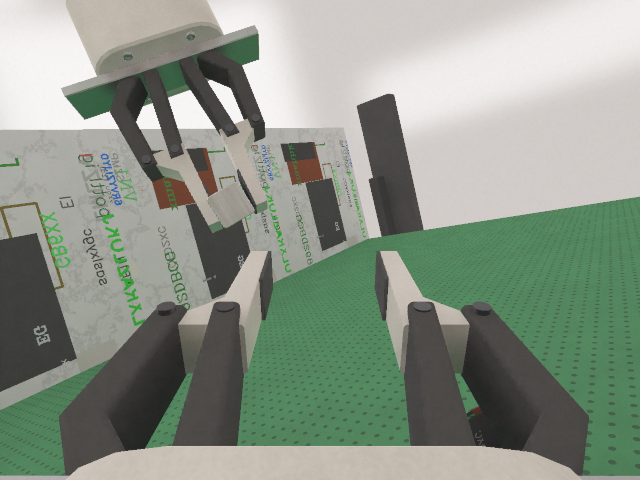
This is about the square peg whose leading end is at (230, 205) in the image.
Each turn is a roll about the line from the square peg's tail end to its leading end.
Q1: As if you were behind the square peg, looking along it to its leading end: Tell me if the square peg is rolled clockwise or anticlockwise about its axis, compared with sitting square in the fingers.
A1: Clockwise
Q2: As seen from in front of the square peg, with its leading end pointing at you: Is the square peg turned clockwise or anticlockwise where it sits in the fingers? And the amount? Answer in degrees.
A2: Anticlockwise, 8°
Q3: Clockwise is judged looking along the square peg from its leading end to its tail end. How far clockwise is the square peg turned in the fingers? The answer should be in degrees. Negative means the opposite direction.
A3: -8
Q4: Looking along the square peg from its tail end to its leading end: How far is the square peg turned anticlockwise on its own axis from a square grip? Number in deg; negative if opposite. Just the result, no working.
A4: -8
